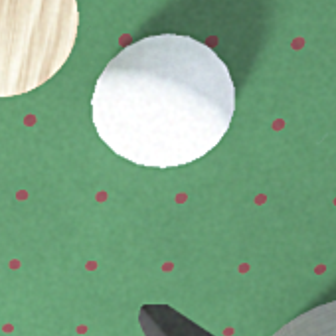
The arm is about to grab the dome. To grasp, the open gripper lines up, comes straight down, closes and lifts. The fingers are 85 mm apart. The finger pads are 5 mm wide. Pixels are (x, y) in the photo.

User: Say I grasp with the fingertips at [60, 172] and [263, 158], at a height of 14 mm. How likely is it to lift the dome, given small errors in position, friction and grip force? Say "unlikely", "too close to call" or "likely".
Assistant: unlikely
